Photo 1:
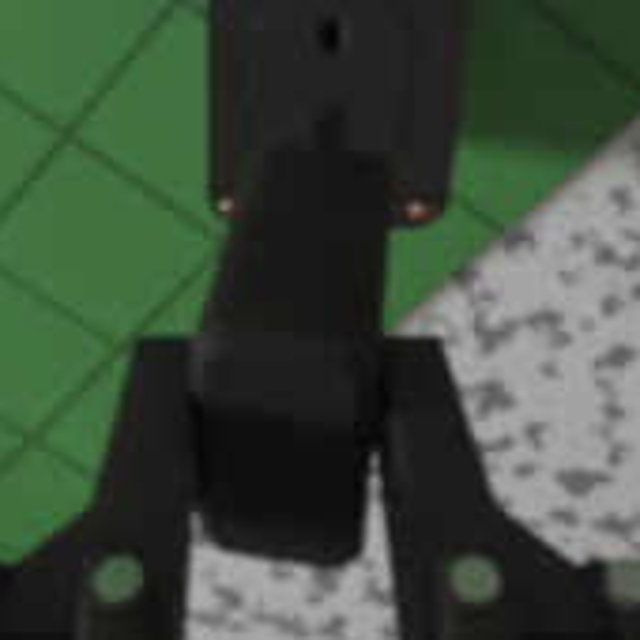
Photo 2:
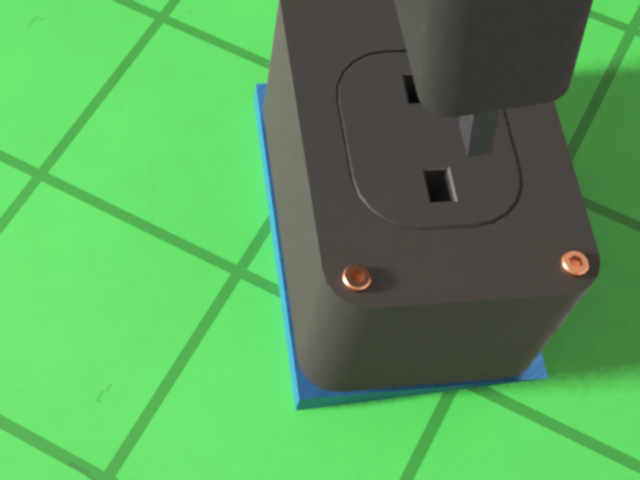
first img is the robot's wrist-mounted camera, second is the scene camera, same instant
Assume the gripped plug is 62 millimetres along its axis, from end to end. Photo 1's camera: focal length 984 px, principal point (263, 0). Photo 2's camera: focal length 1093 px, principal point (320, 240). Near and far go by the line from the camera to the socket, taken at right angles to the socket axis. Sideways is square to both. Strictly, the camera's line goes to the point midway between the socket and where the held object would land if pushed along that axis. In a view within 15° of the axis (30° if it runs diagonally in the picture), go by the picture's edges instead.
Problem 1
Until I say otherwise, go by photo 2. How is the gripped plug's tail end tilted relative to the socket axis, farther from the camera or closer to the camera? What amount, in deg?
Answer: 5° closer
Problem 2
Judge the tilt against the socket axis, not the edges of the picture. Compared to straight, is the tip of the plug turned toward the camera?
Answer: No
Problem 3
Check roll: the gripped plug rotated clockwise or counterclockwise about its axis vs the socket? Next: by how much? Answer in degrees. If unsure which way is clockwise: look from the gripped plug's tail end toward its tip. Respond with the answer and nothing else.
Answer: 1° counterclockwise
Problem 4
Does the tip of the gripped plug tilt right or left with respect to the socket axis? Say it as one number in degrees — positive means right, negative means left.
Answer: 8
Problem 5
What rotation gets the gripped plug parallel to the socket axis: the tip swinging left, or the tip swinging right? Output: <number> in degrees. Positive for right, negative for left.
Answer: -8
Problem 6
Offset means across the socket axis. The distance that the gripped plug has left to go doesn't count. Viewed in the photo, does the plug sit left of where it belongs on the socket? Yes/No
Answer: No
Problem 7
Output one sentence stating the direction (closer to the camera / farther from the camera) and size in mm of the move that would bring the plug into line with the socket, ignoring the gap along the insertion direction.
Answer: Move it 4.8 mm farther from the camera.
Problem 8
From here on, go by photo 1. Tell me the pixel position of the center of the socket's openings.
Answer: (328, 86)
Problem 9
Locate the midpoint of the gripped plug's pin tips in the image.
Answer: (332, 173)
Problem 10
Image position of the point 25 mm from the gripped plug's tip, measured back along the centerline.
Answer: (315, 266)
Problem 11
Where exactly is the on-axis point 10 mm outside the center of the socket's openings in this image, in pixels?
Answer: (331, 114)
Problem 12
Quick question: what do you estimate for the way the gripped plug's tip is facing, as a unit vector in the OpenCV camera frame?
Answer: [0.17, -0.42, 0.89]
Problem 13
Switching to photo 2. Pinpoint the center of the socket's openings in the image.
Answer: (428, 134)
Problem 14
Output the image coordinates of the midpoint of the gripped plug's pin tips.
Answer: (460, 86)
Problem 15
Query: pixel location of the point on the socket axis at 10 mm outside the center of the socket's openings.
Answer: (440, 102)
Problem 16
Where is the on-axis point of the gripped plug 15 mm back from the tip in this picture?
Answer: (467, 29)
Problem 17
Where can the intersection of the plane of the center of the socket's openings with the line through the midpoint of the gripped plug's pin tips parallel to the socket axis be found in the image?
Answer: (431, 158)
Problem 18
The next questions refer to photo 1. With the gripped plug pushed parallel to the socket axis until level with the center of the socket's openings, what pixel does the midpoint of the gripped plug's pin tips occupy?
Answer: (325, 109)
